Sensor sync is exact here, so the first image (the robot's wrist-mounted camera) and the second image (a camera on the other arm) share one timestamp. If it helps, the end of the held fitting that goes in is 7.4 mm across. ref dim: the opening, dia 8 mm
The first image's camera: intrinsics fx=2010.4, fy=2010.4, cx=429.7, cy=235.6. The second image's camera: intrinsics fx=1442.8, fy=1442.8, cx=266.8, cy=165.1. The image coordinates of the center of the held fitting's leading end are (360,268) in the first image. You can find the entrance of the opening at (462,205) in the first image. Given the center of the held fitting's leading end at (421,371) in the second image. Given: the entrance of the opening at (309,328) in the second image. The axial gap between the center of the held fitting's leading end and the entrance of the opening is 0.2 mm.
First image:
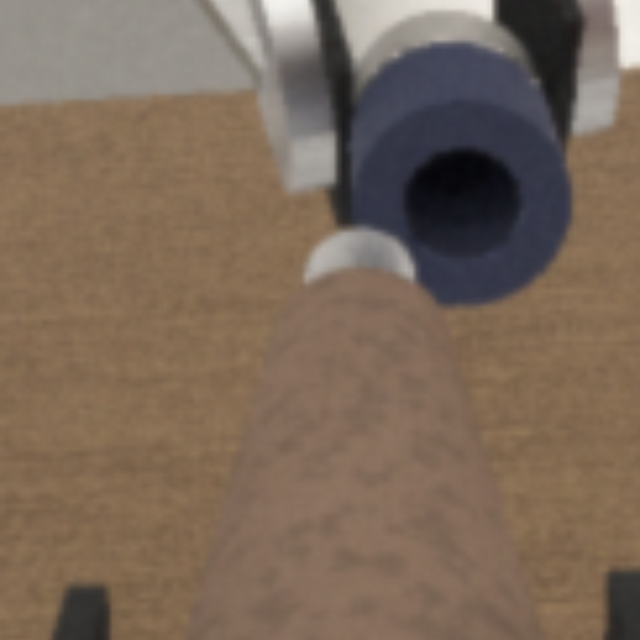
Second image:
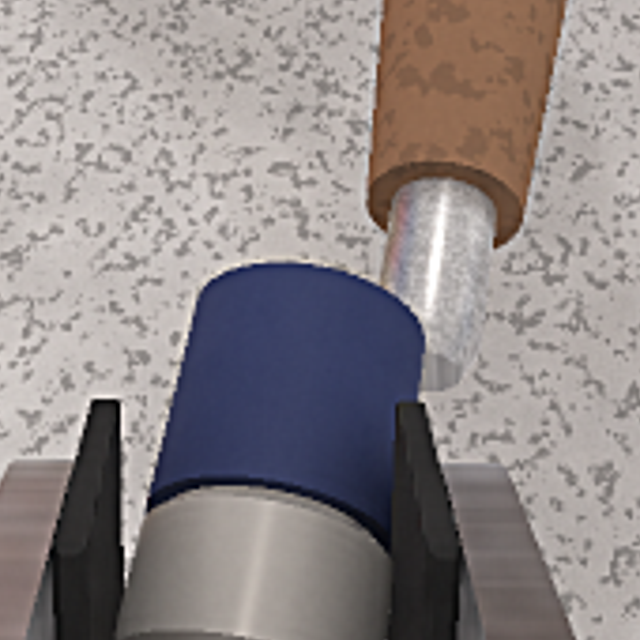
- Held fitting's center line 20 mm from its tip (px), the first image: (361,398)
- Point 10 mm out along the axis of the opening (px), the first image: (472,261)
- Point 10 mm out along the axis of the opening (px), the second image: (333,204)
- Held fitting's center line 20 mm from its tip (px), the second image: (454,136)
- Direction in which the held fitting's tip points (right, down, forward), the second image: [-0.19, 0.78, -0.60]
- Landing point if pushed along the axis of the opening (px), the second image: (420,373)
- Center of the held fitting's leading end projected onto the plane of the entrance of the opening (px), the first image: (360,267)
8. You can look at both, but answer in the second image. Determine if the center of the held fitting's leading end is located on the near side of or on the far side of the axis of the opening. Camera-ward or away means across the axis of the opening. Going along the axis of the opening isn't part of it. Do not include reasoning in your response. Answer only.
Far side
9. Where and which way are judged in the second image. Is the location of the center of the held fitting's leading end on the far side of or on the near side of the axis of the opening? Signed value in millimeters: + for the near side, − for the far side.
-3.2
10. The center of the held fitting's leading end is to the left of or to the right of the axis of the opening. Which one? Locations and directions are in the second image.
Right
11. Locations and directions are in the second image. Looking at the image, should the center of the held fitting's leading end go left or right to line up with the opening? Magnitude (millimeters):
7.5 mm left
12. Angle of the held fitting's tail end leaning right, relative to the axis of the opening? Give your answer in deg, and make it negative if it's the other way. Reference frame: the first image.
0
